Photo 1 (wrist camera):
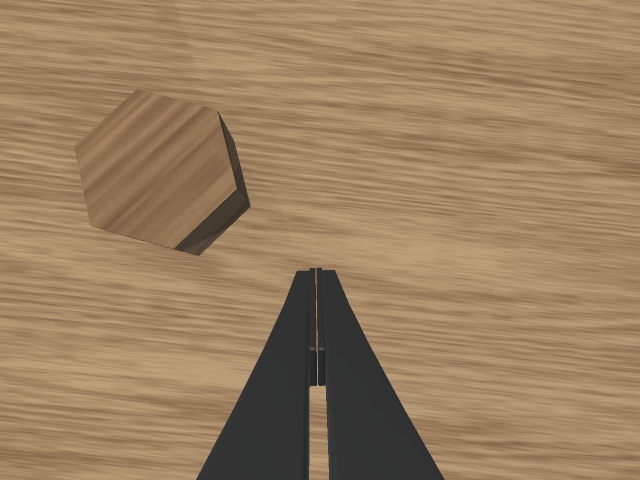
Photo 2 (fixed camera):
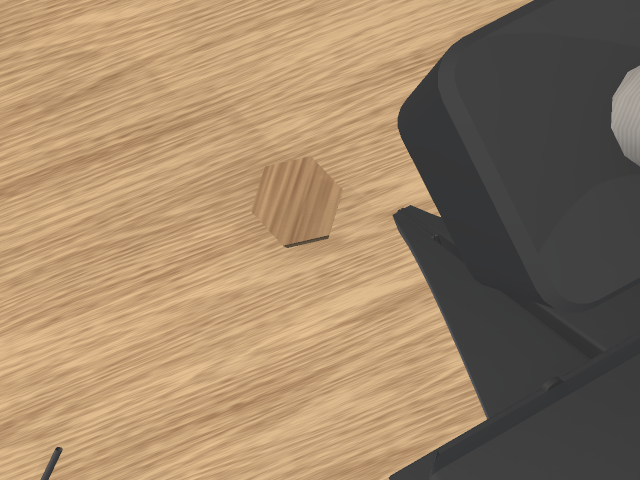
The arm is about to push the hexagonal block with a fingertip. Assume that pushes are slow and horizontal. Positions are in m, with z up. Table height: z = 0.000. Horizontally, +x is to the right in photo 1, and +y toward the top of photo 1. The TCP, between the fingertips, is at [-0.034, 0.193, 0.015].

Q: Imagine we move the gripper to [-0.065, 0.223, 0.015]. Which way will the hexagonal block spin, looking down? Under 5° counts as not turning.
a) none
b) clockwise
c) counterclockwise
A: c

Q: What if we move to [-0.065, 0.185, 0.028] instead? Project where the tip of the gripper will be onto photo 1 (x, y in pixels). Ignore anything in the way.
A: [185, 315]
